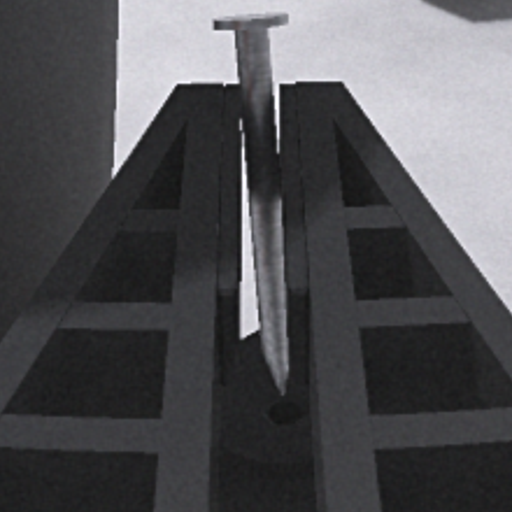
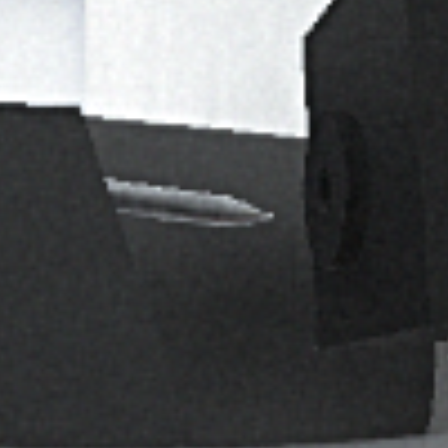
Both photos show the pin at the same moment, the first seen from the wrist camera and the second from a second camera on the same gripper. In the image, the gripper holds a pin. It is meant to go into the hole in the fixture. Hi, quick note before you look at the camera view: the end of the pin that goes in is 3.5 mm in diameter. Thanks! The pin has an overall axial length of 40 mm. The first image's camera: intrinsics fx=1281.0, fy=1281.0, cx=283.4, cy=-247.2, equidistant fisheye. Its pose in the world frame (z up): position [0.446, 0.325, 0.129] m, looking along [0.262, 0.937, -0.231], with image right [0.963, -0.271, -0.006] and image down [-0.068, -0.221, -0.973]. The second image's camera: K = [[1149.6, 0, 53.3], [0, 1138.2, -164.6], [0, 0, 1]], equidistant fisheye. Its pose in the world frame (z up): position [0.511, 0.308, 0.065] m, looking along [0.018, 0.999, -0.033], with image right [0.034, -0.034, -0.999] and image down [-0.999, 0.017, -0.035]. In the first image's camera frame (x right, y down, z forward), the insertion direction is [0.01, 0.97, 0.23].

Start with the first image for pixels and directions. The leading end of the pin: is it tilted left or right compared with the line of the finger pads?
right
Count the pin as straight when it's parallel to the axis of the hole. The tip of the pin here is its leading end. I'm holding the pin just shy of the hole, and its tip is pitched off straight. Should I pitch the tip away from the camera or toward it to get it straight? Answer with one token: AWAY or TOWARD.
AWAY
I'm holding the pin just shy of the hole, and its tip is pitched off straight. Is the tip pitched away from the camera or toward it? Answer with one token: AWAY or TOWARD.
TOWARD
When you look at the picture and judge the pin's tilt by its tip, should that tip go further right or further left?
The tip should go further left.
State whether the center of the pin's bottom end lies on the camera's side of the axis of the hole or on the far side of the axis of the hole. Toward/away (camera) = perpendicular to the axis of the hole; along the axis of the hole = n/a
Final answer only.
camera's side
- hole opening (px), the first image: (285, 408)
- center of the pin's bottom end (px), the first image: (282, 394)
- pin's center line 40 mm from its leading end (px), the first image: (250, 20)
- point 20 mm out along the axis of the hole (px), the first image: (284, 267)
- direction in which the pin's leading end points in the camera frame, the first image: [0.08, 0.99, -0.14]
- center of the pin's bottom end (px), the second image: (272, 217)
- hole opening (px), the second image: (323, 189)
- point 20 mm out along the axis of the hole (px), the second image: (144, 191)
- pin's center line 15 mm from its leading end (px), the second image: (137, 199)
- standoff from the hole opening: 6.7 mm
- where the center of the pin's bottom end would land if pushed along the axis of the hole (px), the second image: (333, 216)
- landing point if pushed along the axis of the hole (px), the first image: (282, 439)
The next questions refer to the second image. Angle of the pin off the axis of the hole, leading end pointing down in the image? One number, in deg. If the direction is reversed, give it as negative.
8
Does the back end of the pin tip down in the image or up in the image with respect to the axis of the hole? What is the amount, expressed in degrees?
up, 8 degrees
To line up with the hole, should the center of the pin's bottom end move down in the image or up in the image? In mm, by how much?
up, 3.0 mm
